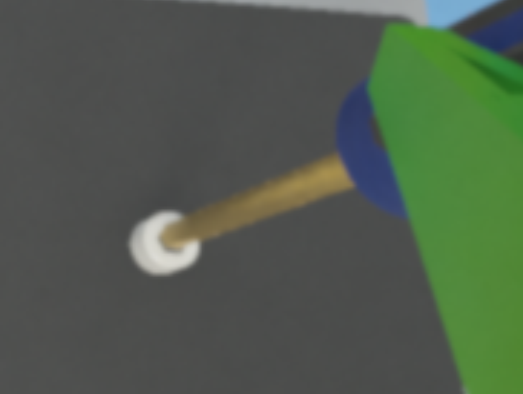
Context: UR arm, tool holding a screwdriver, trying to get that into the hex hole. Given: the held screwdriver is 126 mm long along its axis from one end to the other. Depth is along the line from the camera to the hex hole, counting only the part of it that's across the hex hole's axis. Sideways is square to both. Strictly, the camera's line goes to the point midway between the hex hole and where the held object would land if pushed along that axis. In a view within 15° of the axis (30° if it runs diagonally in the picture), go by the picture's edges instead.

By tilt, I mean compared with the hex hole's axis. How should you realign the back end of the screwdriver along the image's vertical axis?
Tilt it up

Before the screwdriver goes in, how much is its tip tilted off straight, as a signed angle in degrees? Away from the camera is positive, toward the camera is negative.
+2°

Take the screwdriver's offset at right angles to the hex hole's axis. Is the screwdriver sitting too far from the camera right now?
No
